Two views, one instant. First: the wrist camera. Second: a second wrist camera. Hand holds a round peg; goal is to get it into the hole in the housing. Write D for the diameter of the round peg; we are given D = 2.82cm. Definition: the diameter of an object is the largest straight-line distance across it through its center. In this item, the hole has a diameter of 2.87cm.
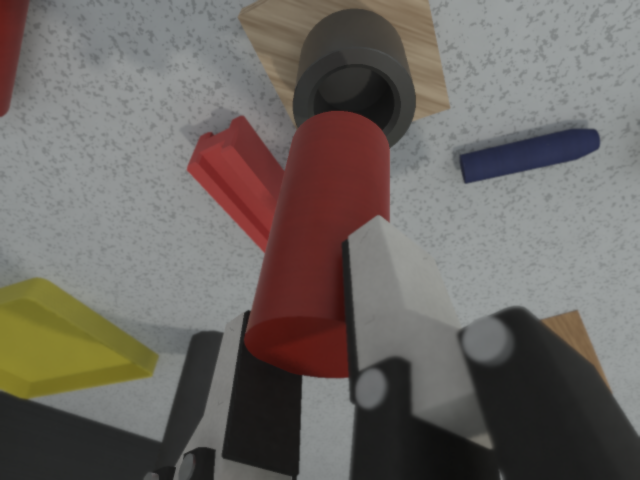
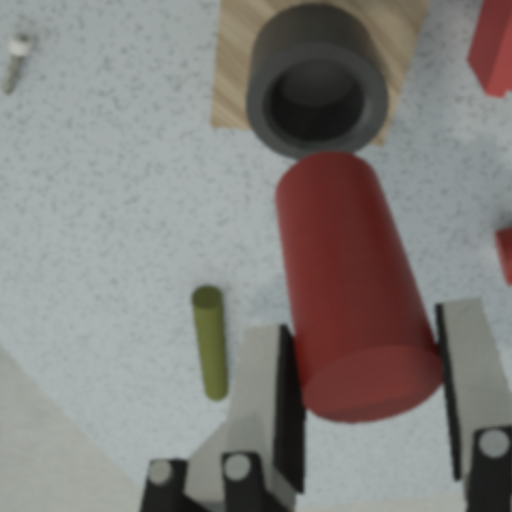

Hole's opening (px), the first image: [353, 110]
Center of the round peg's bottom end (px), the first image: [339, 154]
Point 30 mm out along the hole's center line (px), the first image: [355, 161]
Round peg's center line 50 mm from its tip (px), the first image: [321, 308]
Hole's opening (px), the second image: [317, 107]
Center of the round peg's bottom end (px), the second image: [327, 195]
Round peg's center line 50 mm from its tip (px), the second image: [365, 349]
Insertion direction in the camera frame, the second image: [-0.04, -0.84, 0.54]
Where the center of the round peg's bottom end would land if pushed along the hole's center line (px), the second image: [321, 126]
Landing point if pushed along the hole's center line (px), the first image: [339, 96]
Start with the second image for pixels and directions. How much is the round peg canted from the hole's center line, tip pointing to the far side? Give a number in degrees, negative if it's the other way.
1
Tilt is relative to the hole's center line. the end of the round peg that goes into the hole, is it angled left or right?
left
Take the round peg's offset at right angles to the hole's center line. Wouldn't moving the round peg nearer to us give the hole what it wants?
Yes
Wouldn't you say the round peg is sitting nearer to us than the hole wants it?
No
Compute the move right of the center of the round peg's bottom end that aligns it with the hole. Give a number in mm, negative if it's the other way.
-0.9
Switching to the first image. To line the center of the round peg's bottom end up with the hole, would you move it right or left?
Right
